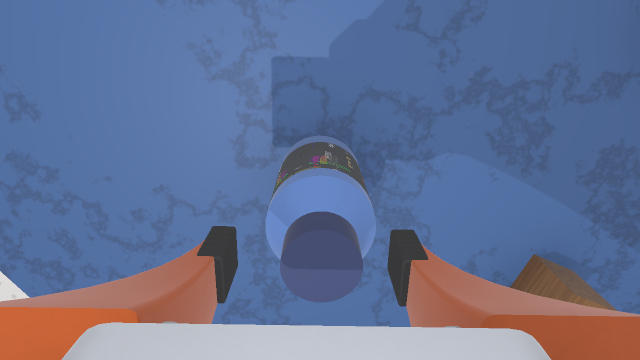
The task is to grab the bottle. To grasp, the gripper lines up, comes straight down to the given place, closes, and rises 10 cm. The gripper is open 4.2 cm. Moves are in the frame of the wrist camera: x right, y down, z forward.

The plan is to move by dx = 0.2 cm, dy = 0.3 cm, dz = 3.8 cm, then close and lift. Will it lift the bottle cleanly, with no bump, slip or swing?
Yes.

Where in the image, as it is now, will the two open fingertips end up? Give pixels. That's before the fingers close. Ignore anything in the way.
(264, 238) and (376, 240)

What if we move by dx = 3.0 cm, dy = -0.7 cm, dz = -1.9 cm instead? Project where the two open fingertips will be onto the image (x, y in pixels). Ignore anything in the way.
(351, 228) and (533, 232)

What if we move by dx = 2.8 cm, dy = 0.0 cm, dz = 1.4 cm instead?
(335, 239) and (469, 241)

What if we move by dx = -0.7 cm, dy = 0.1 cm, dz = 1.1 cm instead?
(223, 245) and (360, 247)

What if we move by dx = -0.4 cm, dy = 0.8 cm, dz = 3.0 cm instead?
(244, 254) and (363, 256)

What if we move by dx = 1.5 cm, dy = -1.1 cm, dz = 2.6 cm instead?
(296, 203) and (418, 205)

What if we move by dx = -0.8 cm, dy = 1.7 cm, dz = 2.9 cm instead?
(230, 282) and (350, 284)

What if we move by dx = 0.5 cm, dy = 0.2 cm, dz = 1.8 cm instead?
(263, 244) and (394, 247)
